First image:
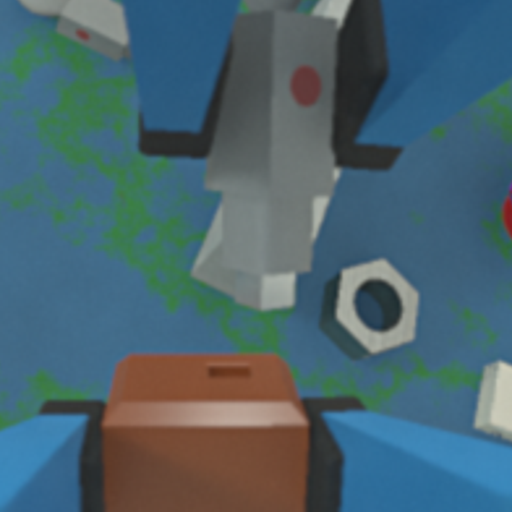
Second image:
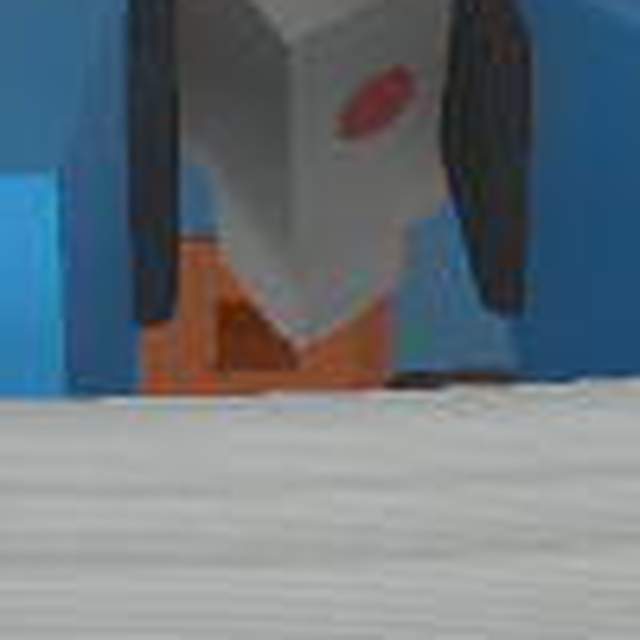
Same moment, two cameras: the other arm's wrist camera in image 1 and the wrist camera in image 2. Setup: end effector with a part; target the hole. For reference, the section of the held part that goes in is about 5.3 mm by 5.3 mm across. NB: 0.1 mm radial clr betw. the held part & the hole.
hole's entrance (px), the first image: (229, 370)
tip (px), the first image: (264, 304)
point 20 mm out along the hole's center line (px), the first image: (230, 224)
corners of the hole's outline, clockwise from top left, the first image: (208, 364), (248, 364), (251, 377), (209, 377)
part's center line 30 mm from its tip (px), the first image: (271, 68)
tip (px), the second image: (310, 303)
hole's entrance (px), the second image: (254, 334)
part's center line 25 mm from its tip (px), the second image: (306, 59)
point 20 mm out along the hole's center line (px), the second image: (236, 173)
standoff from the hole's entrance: 10.1 mm
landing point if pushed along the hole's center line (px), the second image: (315, 378)
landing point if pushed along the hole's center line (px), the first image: (262, 378)

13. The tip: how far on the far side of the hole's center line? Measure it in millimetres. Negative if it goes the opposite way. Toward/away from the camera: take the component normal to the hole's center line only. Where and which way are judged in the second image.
-3.9

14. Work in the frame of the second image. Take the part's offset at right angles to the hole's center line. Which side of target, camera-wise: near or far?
Near.

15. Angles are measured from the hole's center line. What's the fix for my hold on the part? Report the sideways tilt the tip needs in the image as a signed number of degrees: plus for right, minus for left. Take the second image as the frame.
1.8°

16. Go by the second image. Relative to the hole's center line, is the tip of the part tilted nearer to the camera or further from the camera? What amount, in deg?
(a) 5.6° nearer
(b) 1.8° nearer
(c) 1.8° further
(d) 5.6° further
b

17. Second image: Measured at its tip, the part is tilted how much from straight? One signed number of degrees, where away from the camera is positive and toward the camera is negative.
-1.8°

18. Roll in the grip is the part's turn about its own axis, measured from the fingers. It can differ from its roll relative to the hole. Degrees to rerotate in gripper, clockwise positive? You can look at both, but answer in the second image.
+30.9°

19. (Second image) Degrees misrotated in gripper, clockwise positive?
-30.9°

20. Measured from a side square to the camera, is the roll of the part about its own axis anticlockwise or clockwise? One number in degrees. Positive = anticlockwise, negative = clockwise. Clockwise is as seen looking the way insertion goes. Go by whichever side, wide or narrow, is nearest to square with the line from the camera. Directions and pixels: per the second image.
32.9

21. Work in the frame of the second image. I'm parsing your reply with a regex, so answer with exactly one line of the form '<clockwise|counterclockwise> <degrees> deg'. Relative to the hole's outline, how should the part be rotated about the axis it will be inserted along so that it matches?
clockwise 34.0 deg

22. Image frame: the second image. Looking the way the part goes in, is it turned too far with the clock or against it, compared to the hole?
Against it

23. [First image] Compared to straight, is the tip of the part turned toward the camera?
Yes

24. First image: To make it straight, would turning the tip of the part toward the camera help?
No

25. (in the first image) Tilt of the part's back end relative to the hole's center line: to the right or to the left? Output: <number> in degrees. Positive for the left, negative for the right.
-1.4

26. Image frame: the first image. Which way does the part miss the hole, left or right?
right

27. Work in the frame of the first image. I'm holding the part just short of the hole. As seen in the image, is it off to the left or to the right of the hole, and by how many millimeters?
To the right, 4.4 mm
